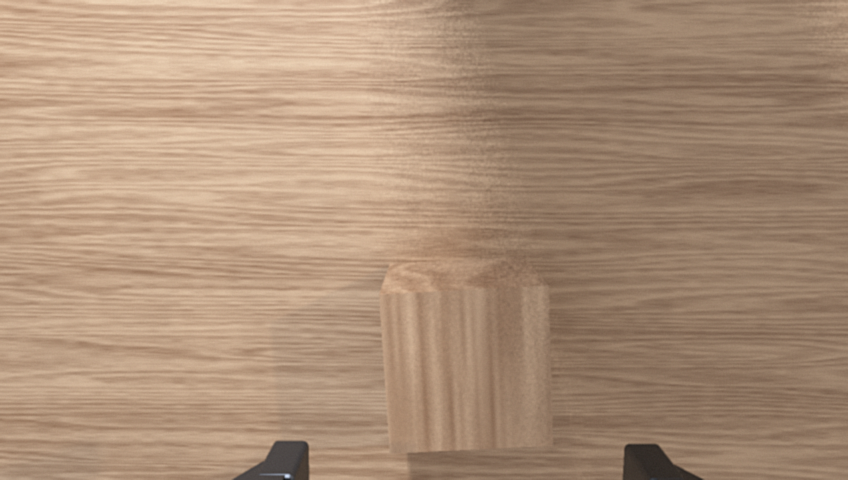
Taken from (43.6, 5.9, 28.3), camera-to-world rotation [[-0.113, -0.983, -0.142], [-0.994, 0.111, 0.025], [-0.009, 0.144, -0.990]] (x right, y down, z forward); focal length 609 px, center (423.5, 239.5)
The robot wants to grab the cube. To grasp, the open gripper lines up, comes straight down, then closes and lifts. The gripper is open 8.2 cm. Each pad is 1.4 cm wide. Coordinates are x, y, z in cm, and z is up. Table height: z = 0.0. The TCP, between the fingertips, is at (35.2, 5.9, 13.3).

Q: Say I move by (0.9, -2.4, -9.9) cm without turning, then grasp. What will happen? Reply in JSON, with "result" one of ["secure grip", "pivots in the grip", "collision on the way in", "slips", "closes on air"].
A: {"result": "collision on the way in"}

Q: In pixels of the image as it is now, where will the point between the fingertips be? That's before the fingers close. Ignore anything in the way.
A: (505, 325)

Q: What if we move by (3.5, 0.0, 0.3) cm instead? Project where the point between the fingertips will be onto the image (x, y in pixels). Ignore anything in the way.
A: (451, 345)

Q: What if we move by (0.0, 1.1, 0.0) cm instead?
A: (423, 476)
